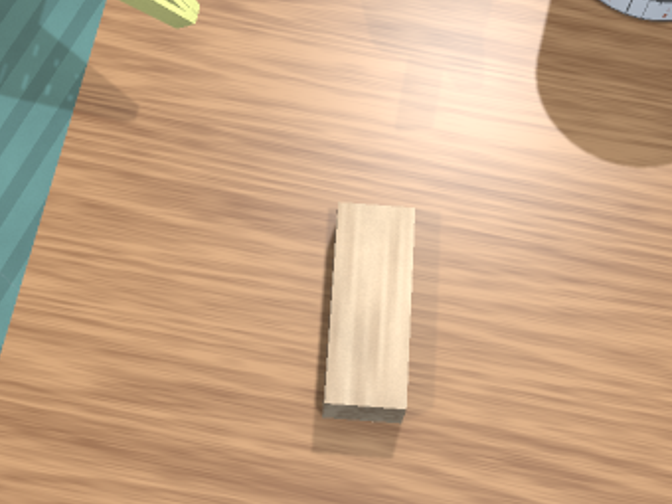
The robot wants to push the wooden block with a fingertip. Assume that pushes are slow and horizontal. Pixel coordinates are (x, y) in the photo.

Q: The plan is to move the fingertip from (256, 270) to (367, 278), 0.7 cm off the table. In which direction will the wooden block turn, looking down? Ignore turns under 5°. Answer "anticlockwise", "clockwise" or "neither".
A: clockwise
